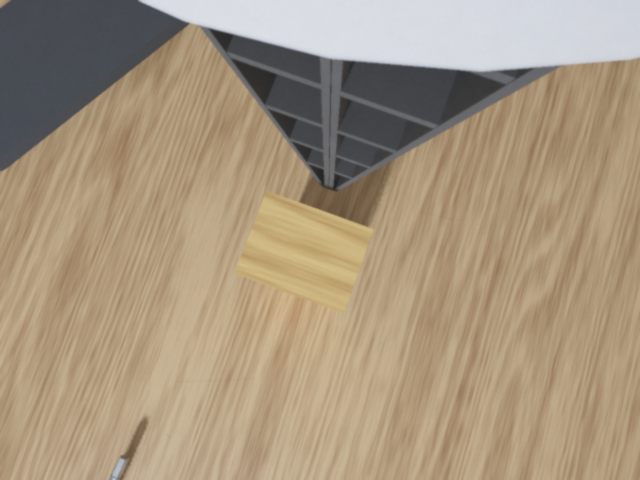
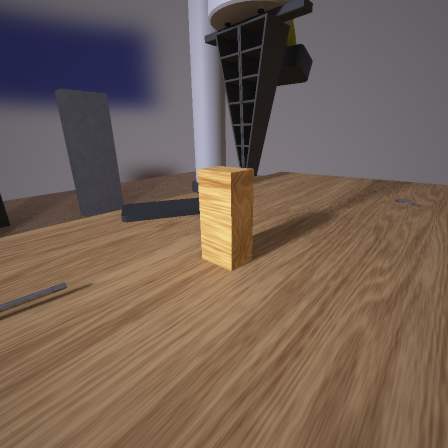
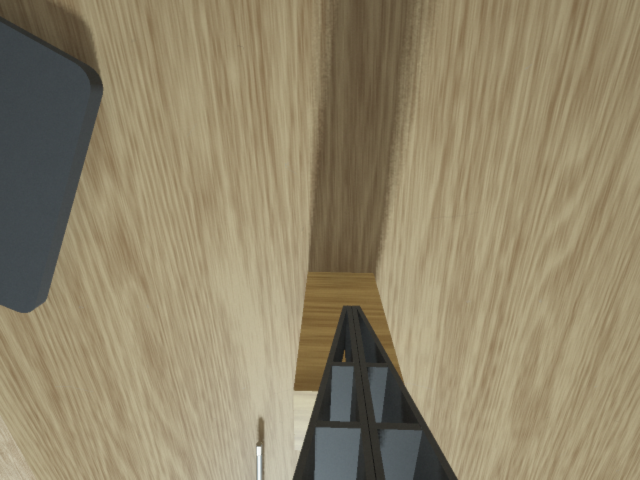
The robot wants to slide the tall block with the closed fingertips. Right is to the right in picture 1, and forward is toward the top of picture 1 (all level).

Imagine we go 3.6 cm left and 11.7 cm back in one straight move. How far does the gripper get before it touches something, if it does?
About 1.0 cm
